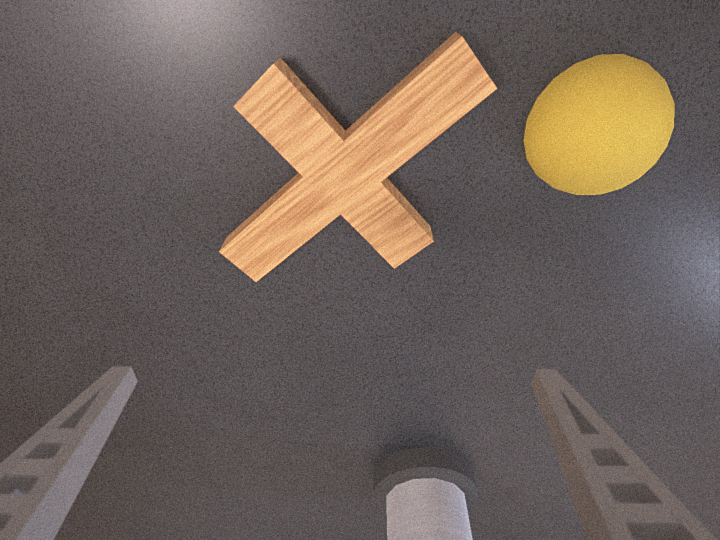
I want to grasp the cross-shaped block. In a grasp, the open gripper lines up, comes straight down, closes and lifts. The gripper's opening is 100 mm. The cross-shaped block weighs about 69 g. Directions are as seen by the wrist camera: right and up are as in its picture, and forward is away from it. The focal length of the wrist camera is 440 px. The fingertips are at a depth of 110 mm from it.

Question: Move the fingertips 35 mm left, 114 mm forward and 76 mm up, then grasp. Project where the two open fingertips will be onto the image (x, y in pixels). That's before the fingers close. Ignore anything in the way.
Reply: (180, 173) and (376, 172)

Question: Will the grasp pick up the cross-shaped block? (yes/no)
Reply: no

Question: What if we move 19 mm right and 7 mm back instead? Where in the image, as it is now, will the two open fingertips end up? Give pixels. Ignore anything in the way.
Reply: (198, 381) and (627, 384)

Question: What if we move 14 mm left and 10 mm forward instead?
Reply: (101, 365) and (465, 367)

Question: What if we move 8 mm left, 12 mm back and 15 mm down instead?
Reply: (74, 454) and (520, 460)

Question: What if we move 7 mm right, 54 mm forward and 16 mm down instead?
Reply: (227, 382) and (495, 384)

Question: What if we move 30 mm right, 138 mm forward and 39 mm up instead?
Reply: (313, 247) and (490, 247)

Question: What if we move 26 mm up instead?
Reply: (134, 269) and (533, 269)
